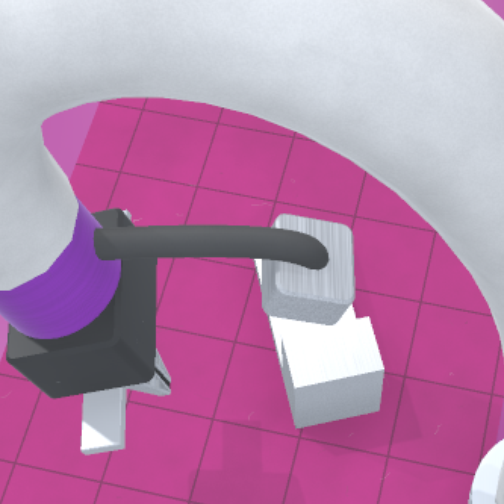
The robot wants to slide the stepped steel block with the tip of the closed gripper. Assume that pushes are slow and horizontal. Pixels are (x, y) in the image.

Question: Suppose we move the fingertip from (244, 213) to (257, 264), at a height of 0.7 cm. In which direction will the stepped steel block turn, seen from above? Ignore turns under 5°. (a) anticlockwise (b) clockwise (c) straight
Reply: c
